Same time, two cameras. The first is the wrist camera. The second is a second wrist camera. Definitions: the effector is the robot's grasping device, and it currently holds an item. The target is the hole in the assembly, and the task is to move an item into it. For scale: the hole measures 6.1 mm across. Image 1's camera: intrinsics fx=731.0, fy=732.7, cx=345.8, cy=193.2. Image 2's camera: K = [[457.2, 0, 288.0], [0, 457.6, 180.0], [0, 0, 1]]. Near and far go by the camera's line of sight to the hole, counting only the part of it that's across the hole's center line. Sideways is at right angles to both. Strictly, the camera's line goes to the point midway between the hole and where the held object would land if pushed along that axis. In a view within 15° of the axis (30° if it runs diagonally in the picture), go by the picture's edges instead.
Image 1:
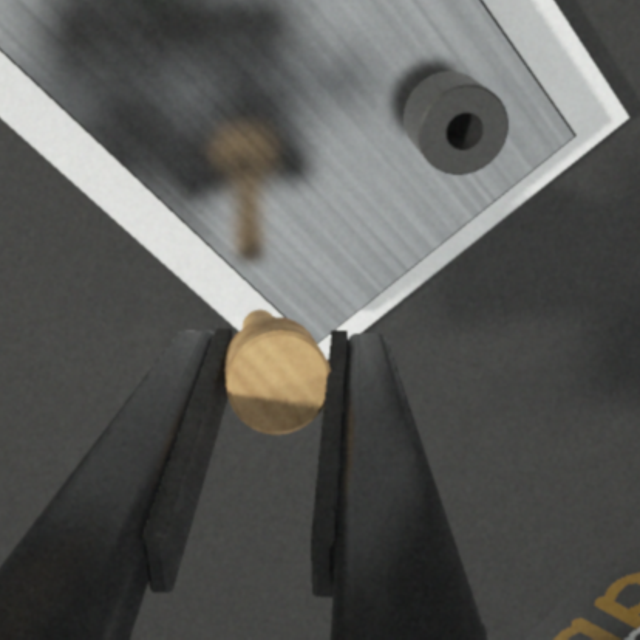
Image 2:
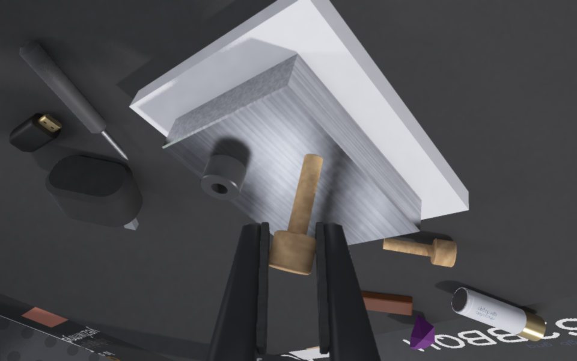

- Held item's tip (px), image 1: (259, 326)
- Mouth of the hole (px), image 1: (464, 131)
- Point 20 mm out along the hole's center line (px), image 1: (514, 177)
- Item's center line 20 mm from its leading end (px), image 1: (270, 356)
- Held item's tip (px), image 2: (313, 157)
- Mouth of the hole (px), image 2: (219, 188)
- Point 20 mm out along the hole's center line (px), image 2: (201, 237)
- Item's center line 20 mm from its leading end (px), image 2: (298, 224)
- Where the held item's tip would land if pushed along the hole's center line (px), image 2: (315, 149)
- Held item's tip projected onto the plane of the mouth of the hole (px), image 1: (258, 316)
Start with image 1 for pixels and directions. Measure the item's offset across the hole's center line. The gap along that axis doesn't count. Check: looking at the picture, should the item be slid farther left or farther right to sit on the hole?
Farther right
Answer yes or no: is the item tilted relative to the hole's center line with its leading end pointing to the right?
No
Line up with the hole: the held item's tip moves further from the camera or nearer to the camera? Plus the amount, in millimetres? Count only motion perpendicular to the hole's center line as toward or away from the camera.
Nearer, 14.3 mm
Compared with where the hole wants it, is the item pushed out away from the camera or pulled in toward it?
Pushed out
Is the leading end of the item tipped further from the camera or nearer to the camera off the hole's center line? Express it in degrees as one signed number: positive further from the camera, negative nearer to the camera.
18.3
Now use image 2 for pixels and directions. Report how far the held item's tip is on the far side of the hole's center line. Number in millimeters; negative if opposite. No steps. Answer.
-36.2
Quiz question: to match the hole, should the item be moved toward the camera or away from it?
Away from it
